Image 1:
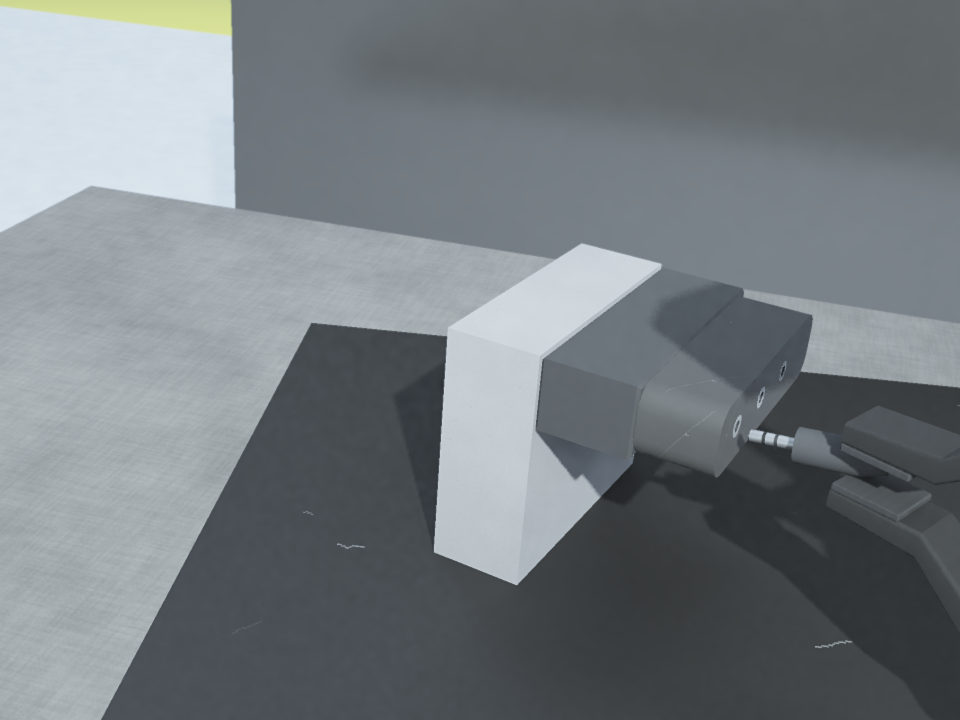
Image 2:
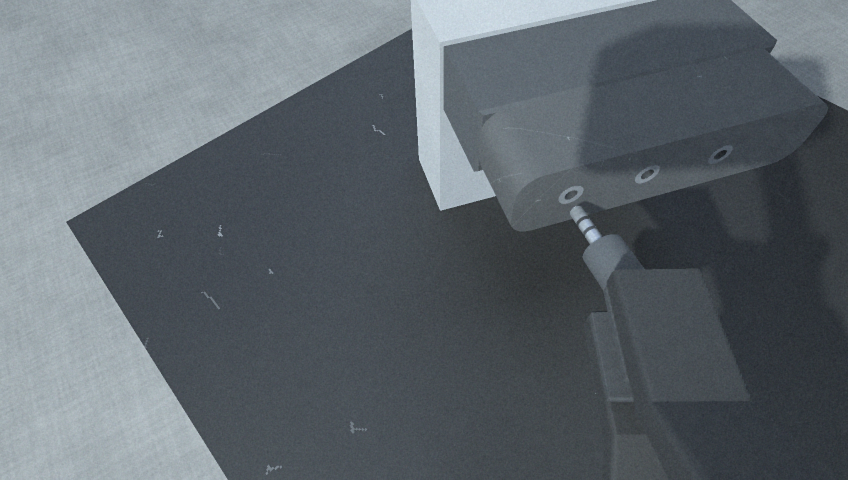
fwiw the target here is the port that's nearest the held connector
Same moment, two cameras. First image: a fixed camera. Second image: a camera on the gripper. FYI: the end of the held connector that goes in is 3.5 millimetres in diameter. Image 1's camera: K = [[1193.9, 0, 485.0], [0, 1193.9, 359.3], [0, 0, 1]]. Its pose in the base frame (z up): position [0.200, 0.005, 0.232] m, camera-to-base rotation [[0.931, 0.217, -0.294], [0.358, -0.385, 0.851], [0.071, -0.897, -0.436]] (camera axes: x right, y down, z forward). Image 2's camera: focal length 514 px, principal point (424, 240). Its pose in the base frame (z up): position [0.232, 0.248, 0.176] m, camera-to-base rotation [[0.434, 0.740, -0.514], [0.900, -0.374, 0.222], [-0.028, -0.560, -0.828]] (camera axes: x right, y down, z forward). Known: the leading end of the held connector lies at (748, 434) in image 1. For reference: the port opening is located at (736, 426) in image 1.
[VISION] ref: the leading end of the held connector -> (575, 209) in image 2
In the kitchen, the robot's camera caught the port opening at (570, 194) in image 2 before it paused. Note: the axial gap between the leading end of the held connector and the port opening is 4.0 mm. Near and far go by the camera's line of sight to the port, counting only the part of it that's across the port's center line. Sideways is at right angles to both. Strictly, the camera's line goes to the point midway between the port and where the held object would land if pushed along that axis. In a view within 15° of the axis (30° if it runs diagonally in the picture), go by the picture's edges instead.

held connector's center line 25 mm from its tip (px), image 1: (836, 452)
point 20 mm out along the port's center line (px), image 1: (804, 447)
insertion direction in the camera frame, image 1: [-0.87, -0.27, 0.42]
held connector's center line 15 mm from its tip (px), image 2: (604, 252)
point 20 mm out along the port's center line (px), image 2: (608, 256)
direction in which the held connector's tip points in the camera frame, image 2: [-0.29, -0.72, 0.63]
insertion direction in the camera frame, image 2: [-0.29, -0.79, 0.54]
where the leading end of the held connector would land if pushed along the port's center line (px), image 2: (568, 198)
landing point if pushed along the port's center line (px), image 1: (735, 430)
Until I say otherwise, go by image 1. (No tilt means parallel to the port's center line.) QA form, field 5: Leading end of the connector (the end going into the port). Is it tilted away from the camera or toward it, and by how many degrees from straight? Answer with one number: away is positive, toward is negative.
3°
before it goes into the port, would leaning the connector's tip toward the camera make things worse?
no
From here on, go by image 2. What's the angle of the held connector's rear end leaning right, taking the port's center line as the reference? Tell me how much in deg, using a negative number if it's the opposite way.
3
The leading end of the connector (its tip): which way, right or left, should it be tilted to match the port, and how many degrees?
Right, 3°
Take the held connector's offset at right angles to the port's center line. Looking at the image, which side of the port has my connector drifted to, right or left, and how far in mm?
Left, 1 mm
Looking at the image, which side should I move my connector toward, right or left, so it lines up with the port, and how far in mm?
Right, 1 mm
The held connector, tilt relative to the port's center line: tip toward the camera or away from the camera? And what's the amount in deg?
away, 5°
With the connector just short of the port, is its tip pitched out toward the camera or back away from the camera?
Back away from the camera
